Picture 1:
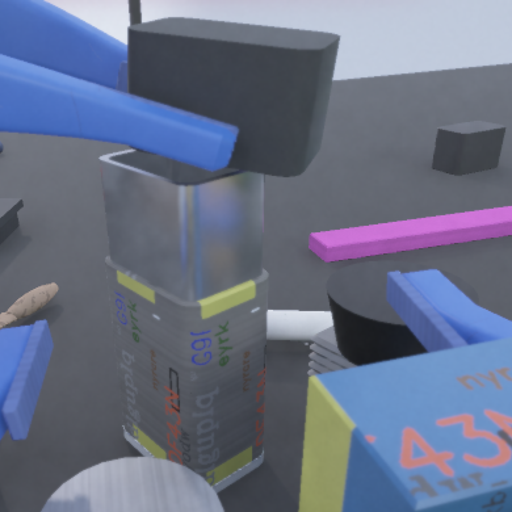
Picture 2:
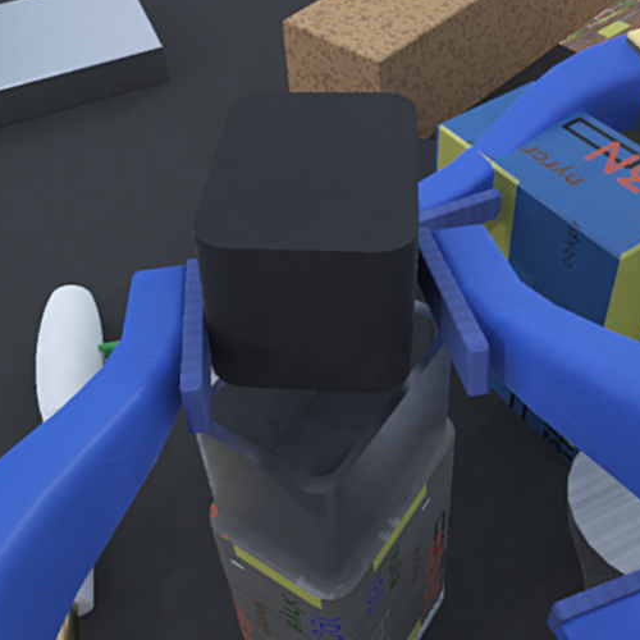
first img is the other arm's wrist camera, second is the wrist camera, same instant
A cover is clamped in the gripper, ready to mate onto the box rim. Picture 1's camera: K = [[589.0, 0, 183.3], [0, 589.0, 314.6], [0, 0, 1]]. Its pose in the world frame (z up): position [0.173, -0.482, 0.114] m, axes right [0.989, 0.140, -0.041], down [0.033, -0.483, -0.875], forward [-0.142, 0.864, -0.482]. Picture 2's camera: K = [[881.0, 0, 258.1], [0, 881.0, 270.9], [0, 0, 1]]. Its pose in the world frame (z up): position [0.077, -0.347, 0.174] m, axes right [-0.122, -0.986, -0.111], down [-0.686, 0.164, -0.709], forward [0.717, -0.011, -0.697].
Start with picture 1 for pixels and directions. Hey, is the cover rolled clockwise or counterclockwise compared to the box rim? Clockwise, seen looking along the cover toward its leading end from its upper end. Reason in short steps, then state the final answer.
Across its leading end, its midline runs from (146, 133) to (312, 161)
Matched to the box rim, that would run from (172, 124) to (289, 172)
So it's rolled about 30° counterclockwise
Answer: Counterclockwise
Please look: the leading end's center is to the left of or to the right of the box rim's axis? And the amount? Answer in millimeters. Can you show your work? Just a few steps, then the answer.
Leading end at (225, 146), box rim at (178, 161)
Gap along the axis ≈ 3.3 mm
Pushed straight on, it lands at (225, 161)
Its miss has a component of 47.0 px right
Scale that way ≈ 4.63 px/mm
Offset = 47.0 / 4.63 = 10.2 mm
Answer: 10.2 mm right
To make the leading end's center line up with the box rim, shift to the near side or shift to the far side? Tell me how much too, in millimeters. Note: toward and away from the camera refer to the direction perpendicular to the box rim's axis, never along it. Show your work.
Picture 1: leading end at (225, 146), box rim at (178, 161)
Picture 2: leading end at (317, 296), box rim at (325, 368)
Let g be the gap along the axis, d the offset away from picture 1's camera, and s the offset to the right in picture 1
s ≈ 10.1 mm
In picture 1 it looks 2.5 mm out along the axis: 0.97 g + 0.24 d - 0.01 s = 2.5
In picture 2 it looks -0.1 mm across the axis (right is positive): -0.97 d - 0.22 s = -0.1
Solving: g = 3.2 mm, d = -2.2 mm
Answer: 2.2 mm to the far side
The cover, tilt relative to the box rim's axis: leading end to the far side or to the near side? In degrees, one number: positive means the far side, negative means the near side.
4
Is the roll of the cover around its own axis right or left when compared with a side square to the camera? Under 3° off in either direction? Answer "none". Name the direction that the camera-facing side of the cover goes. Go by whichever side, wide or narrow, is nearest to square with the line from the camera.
Left
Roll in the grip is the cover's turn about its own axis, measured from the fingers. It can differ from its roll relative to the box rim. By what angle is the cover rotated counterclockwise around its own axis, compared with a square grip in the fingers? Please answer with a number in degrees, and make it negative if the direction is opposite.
-11
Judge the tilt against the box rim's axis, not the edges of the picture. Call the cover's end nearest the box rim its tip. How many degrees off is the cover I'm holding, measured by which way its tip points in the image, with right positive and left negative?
-5°
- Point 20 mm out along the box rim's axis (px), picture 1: (174, 61)
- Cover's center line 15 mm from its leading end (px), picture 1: (232, 71)
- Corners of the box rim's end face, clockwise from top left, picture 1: (93, 157), (172, 140), (272, 165), (186, 188)
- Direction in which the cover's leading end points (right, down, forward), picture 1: [-0.05, 0.84, 0.54]
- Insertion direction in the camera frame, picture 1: [0.04, 0.88, 0.48]
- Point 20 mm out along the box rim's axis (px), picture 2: (315, 261)
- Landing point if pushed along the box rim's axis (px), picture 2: (319, 311)
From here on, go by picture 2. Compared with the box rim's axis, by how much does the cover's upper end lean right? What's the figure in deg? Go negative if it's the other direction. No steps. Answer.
3
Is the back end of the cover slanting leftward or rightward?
It slants rightward.
